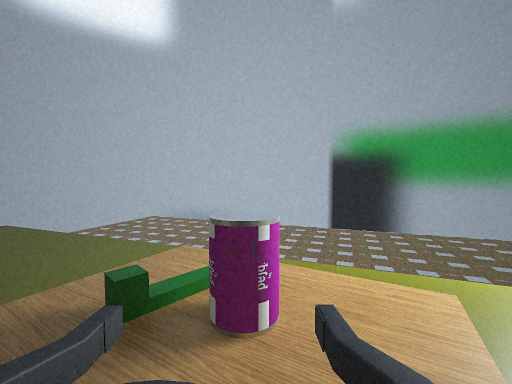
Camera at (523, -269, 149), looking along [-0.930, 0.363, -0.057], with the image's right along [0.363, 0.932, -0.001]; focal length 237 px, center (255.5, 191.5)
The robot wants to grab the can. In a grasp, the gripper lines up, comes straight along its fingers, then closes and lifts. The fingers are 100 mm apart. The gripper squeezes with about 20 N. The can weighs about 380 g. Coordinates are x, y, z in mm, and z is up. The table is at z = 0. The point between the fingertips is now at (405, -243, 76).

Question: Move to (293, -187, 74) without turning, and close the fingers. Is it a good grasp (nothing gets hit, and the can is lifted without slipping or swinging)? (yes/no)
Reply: yes
